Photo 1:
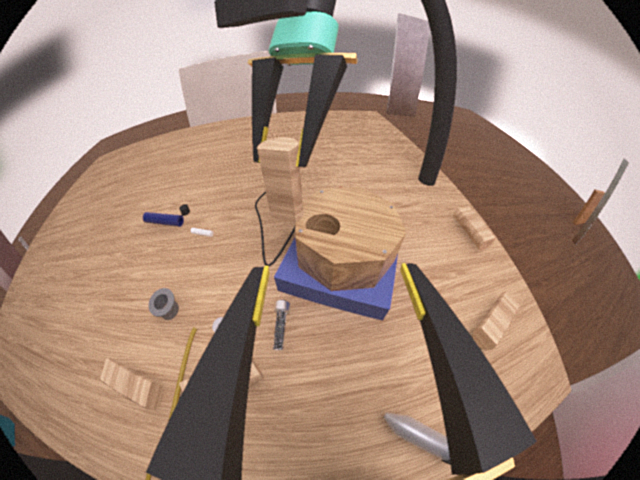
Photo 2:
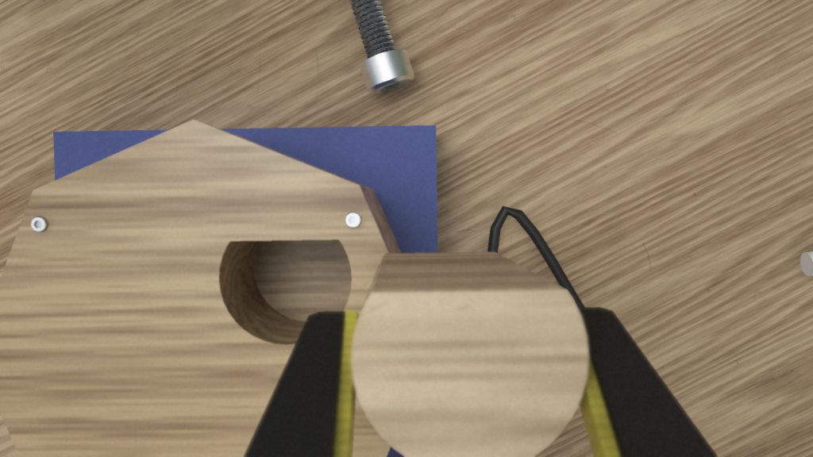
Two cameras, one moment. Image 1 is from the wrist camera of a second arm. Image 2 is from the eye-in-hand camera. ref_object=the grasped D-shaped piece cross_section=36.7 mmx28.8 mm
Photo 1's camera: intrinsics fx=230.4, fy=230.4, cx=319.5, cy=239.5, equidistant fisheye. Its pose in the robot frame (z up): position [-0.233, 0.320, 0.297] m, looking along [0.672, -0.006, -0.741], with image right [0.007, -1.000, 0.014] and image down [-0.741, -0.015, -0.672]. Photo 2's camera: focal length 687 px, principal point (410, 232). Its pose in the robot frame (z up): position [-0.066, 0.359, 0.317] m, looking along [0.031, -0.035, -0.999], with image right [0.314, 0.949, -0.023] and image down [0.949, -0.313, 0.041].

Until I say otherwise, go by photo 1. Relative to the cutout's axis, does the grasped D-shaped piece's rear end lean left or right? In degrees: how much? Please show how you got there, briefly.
Tip at (287, 214)
50 mm back along its center line: (281, 175)
If it were straight, that would be at (283, 175)
The difference has a component of 1.6 px left
At about 1.02 px/mm, that's 1.6 / 1.02 = 1.6 mm
Its rear end leans asin(1.6 / 50) = 2° that way, so its tip points right
Answer: left, 2°
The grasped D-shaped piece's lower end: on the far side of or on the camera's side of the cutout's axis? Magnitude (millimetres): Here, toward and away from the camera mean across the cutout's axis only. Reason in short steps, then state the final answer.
Photo 1: tip at (287, 214), cutout at (323, 225)
Photo 2: tip at (440, 290), cutout at (285, 278)
Let g be the gap along the axis, d the offset away from photo 1's camera, and s the offset to the right in photo 1
s ≈ -38.2 mm
In photo 1 it looks 11.3 mm out along the axis: 0.72 g + 0.69 d + 0.08 s = 11.3
In photo 2 it looks 22.7 mm across the axis (down is positive): 1.0 d - 0.08 s = 22.7
Solving: g = 1.1 mm, d = 19.6 mm
Answer: far side, 19.6 mm
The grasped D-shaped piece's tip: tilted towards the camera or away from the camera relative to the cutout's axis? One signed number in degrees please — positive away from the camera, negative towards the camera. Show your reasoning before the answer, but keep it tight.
If it were straight, the grasped D-shaped piece would be seen about 49° from end-on
It's seen about 50° from end-on
Its rear end leans 50 - 49 = 1° away from the camera, so its tip points towards the camera
Answer: -1
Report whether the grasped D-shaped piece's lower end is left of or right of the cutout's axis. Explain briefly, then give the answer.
Tip at (287, 214), cutout at (323, 225)
Gap along the axis ≈ 0.8 mm
Pushed straight in, it lands at (287, 214)
Its miss has a component of 35.4 px left
Scale that way ≈ 0.93 px/mm
Offset = 35.4 / 0.93 = 38.1 mm
Answer: left
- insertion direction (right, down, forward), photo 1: [-0.01, 0.67, 0.74]
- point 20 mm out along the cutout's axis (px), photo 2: (268, 287)
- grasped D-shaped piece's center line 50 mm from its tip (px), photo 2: (454, 322)
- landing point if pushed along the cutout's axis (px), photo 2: (440, 290)
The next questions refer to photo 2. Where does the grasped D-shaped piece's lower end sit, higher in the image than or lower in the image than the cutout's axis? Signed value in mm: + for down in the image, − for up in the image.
3.1
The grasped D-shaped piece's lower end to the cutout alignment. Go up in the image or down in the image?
up
